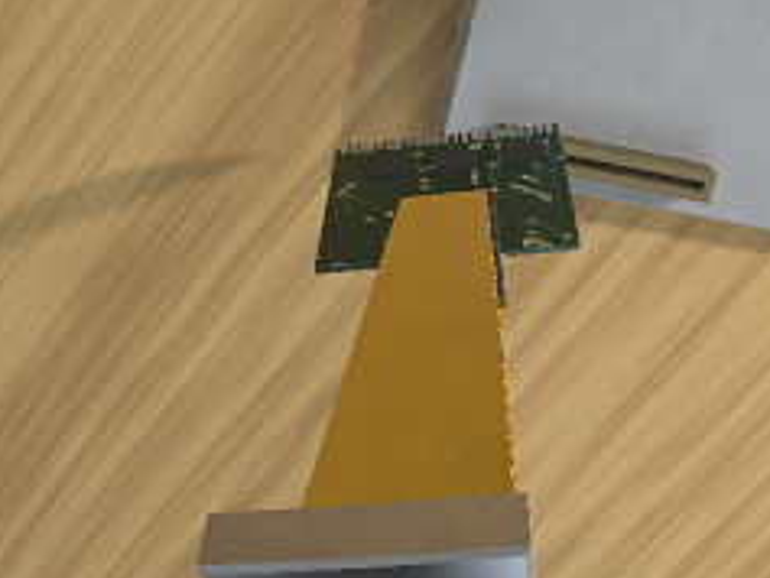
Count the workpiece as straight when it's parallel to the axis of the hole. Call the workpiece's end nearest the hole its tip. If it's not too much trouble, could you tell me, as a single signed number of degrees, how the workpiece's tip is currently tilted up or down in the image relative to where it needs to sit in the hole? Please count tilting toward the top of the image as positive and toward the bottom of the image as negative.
+10.1°
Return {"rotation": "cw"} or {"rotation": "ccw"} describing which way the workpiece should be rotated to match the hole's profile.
{"rotation": "cw"}
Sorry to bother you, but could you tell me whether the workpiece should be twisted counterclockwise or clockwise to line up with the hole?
Clockwise
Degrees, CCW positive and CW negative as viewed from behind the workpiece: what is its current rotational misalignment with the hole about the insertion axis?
21.0°
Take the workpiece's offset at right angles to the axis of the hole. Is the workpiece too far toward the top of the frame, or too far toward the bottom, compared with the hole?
Too far toward the top
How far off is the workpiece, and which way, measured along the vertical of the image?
12 mm toward the top
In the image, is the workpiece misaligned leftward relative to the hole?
Yes
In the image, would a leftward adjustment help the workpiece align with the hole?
No
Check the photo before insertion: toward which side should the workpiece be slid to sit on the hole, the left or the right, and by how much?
The right, 40 mm
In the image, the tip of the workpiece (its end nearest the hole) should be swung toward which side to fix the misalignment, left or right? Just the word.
left
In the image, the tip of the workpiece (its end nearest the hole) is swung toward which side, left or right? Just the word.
right
